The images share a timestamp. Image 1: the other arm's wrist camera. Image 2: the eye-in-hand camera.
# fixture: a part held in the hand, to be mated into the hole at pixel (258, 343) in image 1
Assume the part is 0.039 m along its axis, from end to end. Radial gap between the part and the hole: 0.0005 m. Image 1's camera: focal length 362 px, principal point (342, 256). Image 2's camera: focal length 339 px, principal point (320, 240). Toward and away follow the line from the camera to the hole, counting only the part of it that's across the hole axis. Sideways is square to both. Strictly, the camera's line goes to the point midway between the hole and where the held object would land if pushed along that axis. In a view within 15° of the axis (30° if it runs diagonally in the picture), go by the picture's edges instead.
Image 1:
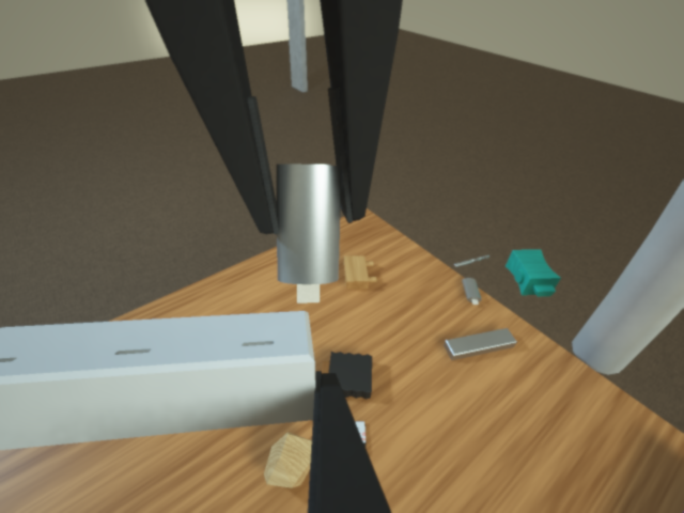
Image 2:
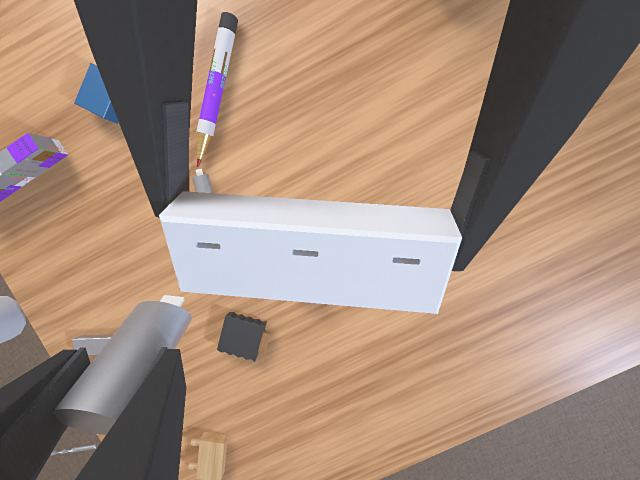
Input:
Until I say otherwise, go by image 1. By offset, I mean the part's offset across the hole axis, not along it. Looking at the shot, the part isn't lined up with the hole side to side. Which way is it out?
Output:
Right

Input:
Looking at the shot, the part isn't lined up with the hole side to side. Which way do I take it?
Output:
Left

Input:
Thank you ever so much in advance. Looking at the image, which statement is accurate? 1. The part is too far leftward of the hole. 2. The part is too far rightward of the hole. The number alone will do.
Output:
2

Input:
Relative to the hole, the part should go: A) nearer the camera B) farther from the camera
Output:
A

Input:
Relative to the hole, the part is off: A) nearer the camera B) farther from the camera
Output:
B

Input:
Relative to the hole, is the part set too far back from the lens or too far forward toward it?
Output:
Too far back from the lens, 18.6 mm.

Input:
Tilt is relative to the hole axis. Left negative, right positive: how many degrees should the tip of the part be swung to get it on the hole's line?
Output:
1.9°

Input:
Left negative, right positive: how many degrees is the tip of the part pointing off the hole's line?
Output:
-1.9°
